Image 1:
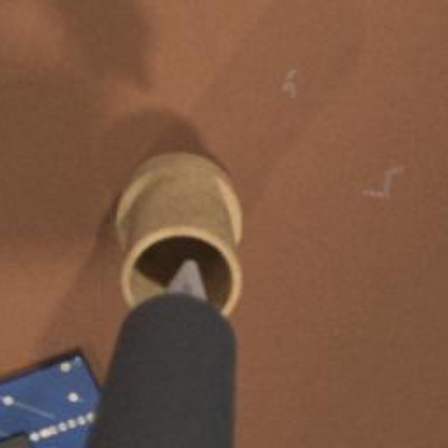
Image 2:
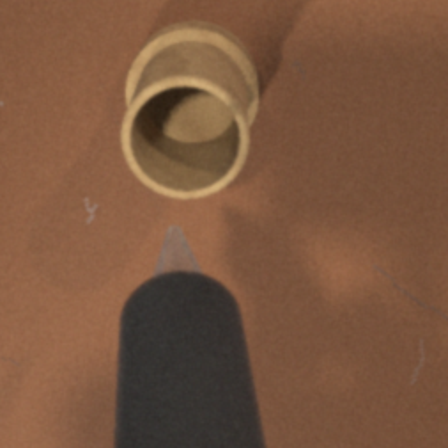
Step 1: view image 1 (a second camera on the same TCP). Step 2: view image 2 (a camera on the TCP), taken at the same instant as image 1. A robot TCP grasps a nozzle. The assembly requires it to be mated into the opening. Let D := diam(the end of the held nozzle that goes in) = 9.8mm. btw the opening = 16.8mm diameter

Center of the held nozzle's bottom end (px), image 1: (190, 267)
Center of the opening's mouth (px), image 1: (181, 282)
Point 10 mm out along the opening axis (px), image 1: (182, 311)
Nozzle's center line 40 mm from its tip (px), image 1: (165, 414)
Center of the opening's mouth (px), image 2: (185, 139)
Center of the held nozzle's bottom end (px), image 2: (174, 231)
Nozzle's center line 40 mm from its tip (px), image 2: (186, 401)
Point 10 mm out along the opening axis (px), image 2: (181, 161)
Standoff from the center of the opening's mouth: 13.7 mm
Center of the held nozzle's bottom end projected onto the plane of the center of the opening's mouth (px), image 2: (179, 195)
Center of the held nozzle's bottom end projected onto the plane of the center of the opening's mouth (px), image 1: (187, 230)
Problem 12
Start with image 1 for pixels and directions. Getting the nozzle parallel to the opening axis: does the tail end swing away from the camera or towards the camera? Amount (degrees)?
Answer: Away, 2 deg
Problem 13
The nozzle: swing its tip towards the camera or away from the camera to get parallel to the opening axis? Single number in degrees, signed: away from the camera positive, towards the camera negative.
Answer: -2
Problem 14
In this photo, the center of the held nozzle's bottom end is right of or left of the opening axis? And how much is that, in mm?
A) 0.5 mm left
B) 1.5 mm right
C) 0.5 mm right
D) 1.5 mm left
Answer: B
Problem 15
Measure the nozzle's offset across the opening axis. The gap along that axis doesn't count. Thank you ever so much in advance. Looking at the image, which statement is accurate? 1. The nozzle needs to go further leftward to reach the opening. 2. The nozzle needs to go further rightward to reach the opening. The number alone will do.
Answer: 1
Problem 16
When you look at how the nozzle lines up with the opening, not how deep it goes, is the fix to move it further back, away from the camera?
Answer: Yes
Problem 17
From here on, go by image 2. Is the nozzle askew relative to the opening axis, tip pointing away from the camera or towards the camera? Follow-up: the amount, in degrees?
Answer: Towards, 1 deg
